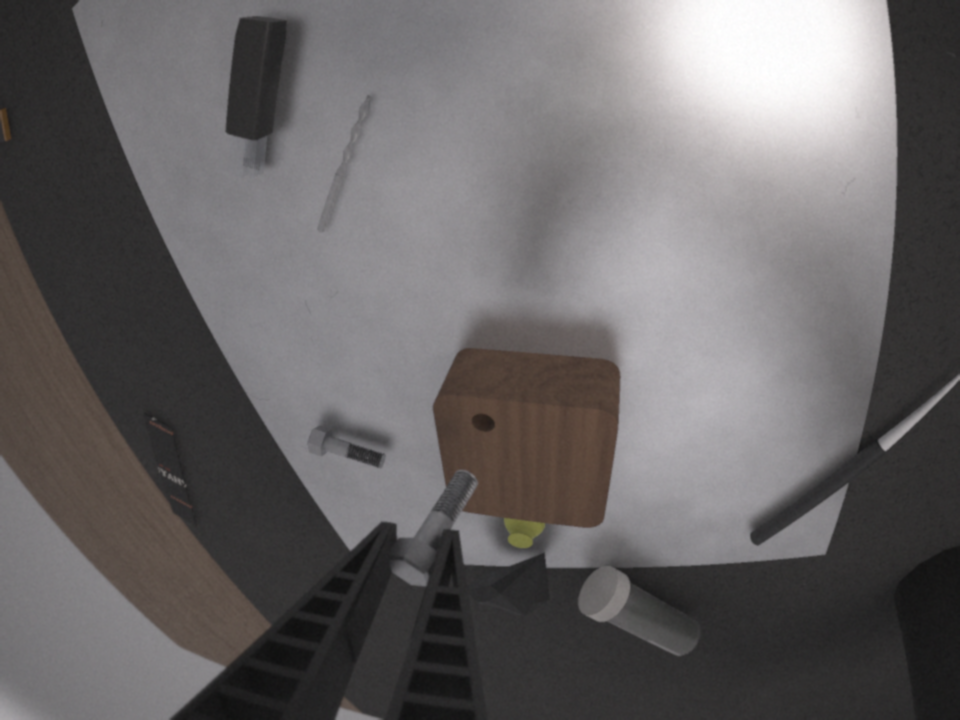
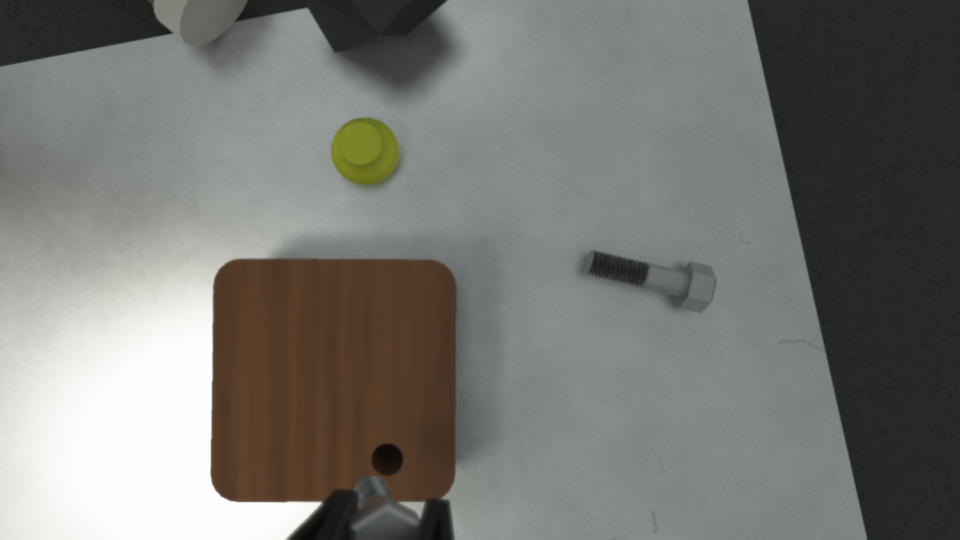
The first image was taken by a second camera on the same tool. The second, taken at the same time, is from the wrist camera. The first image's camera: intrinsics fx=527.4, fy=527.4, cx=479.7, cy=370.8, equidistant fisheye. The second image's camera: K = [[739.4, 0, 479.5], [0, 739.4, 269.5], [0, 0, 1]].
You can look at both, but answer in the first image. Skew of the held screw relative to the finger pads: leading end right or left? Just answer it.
Right
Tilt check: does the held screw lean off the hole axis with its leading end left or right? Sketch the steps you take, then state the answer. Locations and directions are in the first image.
Leading end at x=466, y=478
30 mm back along its center line: x=419, y=553
If it were straight, that would be at x=439, y=558
The difference has a component of 19.9 px left
At about 3.68 px/mm, that's 19.9 / 3.68 = 5.4 mm
Its back end leans asin(5.4 / 30) = 10° that way, so its leading end points right
Final answer: Right
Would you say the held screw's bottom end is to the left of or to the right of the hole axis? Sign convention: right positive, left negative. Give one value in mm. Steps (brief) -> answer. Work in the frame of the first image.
Leading end at x=466, y=478, hole at x=483, y=422
Gap along the axis ≈ 27.1 mm
Pushed straight in, it lands at x=486, y=420
Its miss has a component of 2.2 px right
Scale that way ≈ 2.91 px/mm
Offset = 2.2 / 2.91 = 0.8 mm
Final answer: +0.8
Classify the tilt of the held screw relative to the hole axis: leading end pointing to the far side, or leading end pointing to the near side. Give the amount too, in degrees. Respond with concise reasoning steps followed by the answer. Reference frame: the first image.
If it were straight, the held screw would be seen about 51° from end-on
It's seen about 55° from end-on
Its back end leans 55 - 51 = 4° to the far side, so its leading end points to the near side
Final answer: 4 degrees to the near side
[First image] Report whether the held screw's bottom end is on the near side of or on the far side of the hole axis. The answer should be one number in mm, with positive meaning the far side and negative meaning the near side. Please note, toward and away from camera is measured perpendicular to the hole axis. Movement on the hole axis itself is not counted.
-1.8
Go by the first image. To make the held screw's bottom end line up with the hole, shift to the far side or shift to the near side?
Far side
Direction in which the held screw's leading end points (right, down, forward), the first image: [0.41, -0.57, 0.71]
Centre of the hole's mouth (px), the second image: x=387, y=459
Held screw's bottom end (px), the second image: x=370, y=492
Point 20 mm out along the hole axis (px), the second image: x=379, y=478
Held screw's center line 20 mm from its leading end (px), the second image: x=378, y=518
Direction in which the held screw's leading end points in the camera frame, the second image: [-0.22, 0.03, 0.97]
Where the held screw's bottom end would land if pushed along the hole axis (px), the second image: x=382, y=465
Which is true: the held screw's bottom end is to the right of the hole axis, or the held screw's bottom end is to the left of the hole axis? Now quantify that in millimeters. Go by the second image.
1.2 mm left
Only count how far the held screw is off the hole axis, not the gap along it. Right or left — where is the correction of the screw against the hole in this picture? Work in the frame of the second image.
Right
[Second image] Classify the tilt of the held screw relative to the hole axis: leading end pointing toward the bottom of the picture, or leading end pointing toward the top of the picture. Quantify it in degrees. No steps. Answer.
0 degrees
